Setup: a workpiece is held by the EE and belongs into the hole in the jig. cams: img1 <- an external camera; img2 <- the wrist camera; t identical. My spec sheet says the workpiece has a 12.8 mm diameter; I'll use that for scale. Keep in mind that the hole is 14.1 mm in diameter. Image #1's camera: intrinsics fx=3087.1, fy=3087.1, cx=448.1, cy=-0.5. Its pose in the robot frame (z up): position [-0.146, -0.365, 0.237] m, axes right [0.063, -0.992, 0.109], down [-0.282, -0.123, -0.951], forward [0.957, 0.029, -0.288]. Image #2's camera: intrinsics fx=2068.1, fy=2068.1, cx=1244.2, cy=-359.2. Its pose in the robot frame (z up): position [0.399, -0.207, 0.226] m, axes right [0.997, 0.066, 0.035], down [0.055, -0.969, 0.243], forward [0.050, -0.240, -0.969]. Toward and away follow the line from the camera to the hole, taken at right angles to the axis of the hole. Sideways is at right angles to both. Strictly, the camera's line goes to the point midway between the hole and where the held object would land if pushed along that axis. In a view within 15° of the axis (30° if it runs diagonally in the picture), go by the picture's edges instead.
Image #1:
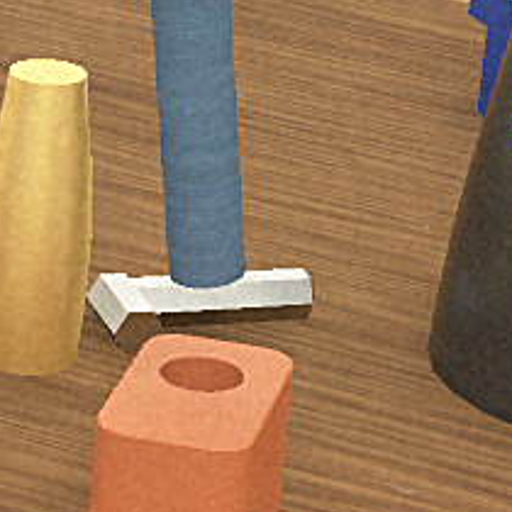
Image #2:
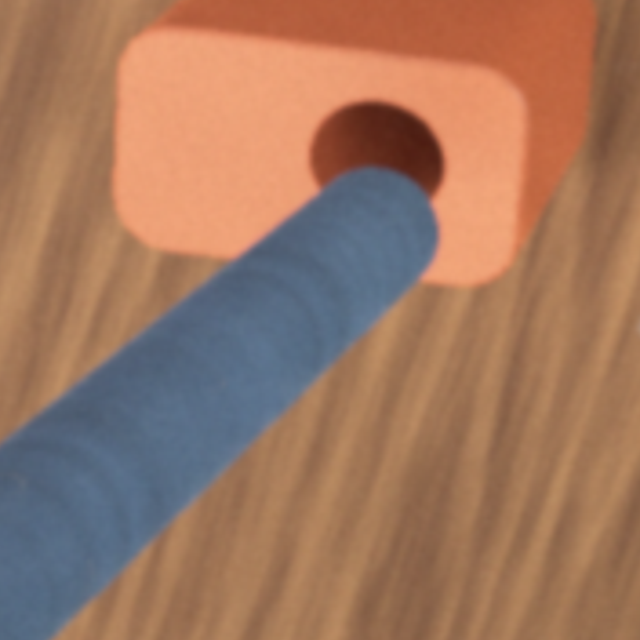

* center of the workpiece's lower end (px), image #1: [207, 272]
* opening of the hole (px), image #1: [202, 374]
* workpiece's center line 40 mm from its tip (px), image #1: [193, 46]
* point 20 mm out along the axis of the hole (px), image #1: [212, 261]
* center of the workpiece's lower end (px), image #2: [375, 231]
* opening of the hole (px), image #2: [377, 161]
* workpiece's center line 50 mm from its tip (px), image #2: [71, 498]
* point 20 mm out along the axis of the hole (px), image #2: [299, 263]
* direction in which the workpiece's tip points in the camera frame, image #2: [0.03, -0.11, 0.99]
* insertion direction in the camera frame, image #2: [-0.04, -0.24, 0.97]
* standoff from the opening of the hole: 0.0158 m
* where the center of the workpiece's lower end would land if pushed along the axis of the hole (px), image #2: [431, 152]
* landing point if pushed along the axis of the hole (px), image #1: [199, 359]

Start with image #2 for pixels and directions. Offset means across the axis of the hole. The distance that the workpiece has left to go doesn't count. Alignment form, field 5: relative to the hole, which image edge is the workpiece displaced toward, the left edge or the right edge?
Right edge

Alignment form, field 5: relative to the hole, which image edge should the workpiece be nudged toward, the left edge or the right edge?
Left edge

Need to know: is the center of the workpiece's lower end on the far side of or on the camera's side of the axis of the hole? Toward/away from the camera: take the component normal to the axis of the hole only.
camera's side

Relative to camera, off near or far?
Near

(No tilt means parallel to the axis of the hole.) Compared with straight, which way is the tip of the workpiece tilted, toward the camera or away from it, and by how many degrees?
Away from the camera, 4.1°

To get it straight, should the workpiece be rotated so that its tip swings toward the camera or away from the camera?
Toward the camera

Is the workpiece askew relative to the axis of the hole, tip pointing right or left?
right

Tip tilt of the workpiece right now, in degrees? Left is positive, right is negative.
-7.6°

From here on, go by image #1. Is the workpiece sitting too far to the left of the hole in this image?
Yes

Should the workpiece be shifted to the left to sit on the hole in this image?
No
